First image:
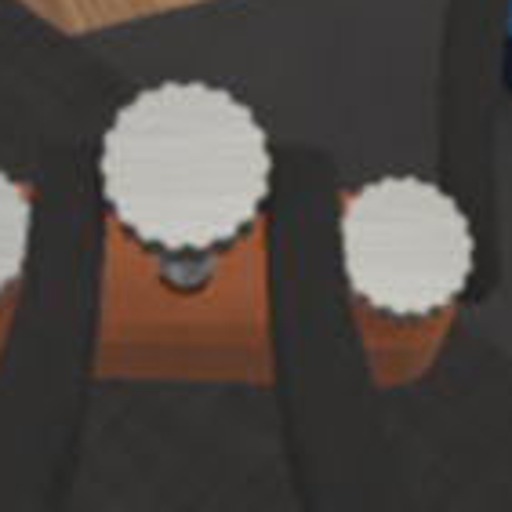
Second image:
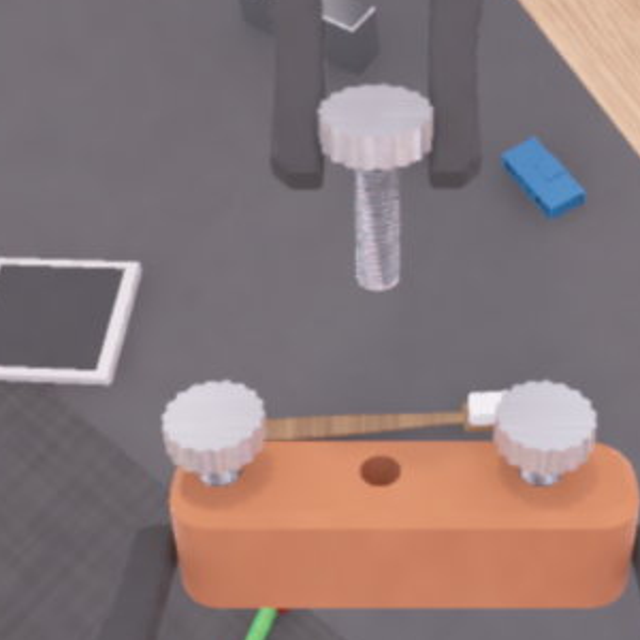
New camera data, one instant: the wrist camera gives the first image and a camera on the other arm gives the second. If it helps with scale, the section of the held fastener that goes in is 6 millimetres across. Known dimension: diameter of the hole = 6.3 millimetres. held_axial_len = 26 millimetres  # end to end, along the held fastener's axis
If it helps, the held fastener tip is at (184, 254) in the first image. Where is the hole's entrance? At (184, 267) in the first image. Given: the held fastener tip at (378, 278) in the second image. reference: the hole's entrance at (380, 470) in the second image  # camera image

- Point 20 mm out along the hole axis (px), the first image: (185, 211)
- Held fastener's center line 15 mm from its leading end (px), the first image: (185, 205)
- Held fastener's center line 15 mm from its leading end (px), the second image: (376, 185)
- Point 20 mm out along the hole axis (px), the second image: (378, 367)
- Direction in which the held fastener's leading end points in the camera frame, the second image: [0.00, 0.84, 0.53]
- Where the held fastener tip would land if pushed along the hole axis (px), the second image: (380, 435)
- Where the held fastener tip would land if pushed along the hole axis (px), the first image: (183, 335)

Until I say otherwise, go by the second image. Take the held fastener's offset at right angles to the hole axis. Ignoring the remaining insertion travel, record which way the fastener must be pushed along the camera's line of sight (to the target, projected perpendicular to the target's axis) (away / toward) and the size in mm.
Toward, 7.2 mm

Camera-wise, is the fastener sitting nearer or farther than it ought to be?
farther

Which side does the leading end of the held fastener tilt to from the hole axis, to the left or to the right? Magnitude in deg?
0.1° left
